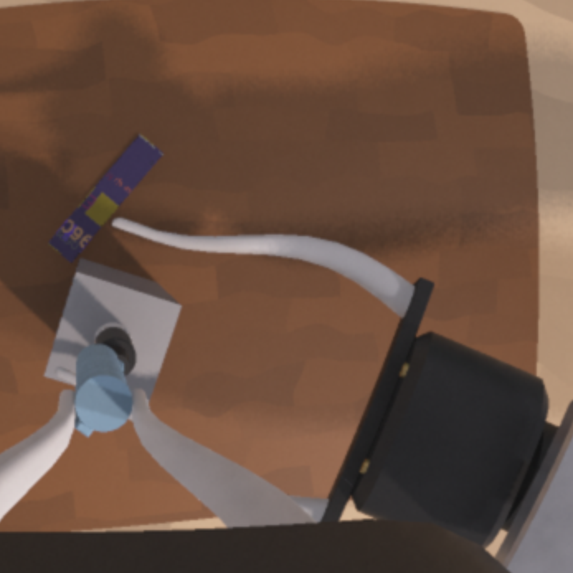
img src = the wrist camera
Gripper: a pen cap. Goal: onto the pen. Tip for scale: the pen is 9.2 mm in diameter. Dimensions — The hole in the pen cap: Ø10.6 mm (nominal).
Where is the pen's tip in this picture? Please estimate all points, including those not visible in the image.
x=118, y=372
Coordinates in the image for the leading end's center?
x=97, y=365
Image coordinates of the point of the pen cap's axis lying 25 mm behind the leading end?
x=99, y=379
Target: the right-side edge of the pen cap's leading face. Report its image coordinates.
x=118, y=364
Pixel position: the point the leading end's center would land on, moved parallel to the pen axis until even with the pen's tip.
x=97, y=358
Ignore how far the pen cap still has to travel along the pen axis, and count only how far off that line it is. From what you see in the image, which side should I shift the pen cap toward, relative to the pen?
The right
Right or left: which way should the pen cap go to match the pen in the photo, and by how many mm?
Right, 6.8 mm
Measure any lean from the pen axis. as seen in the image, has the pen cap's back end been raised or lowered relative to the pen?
it's been raised.
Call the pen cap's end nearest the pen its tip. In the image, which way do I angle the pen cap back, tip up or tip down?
Tip up
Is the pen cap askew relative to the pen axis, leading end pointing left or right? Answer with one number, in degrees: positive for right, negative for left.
-1
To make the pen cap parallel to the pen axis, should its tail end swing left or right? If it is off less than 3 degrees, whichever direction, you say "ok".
ok
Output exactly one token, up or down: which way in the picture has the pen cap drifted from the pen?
up
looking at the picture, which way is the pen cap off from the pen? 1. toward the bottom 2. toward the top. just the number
2
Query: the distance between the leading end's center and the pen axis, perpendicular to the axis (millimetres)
8.2
